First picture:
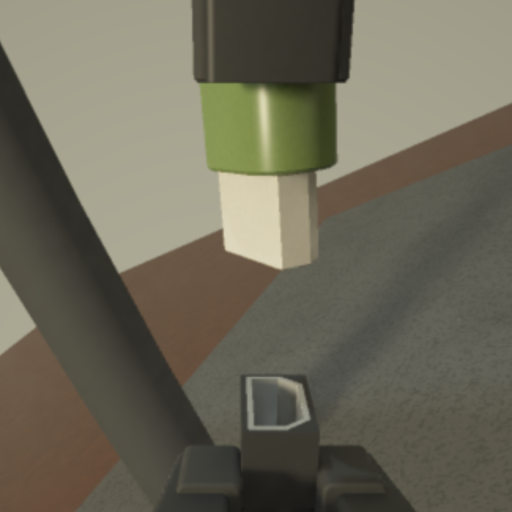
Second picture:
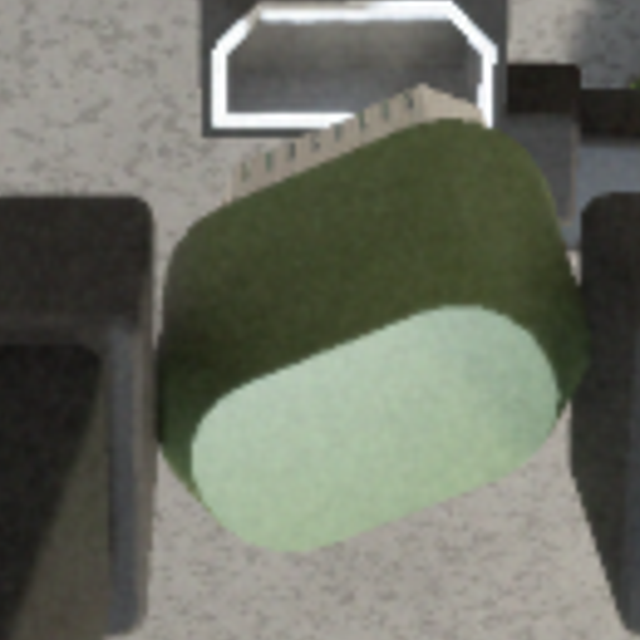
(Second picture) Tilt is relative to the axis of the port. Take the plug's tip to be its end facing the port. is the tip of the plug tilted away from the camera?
no
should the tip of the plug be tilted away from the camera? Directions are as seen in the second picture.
yes
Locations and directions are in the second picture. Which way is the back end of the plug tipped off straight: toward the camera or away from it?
The back end is tipped away from the camera.
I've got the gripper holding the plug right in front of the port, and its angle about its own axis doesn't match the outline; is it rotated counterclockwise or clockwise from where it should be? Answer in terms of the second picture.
It's rotated 25° counterclockwise from where it should be.
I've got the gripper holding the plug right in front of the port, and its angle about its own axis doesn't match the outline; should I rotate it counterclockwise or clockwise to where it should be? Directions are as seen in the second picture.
Rotate it 25° clockwise.
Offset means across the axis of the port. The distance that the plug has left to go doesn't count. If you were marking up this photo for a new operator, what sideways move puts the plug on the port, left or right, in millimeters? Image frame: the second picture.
Right, 1.7 mm
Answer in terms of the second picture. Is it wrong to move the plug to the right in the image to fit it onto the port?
No
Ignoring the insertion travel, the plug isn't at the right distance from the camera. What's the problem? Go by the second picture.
It's too far from the camera.
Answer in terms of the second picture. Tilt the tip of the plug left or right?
Left
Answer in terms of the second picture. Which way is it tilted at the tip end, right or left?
right
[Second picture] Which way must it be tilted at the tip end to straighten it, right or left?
left
